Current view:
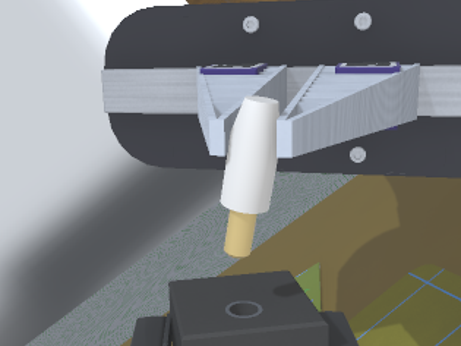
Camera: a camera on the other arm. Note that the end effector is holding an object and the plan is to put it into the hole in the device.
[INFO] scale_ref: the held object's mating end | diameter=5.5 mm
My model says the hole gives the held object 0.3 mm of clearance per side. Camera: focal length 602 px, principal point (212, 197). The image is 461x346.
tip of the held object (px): (236, 254)
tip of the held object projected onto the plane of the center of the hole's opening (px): (237, 308)
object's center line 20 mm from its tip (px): (251, 161)
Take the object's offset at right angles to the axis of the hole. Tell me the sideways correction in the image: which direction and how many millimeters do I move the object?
Right, 1.3 mm
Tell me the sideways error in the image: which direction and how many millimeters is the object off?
Left, 1.3 mm
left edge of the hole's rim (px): (229, 309)
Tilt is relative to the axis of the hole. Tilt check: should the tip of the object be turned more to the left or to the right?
right
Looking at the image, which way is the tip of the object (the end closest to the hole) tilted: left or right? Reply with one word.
left
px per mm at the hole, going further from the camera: 2.2
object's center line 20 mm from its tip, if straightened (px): (234, 158)
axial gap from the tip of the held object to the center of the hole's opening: 12.1 mm
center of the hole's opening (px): (243, 309)
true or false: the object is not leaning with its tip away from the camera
false
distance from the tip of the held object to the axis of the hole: 1.4 mm
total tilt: 10 deg
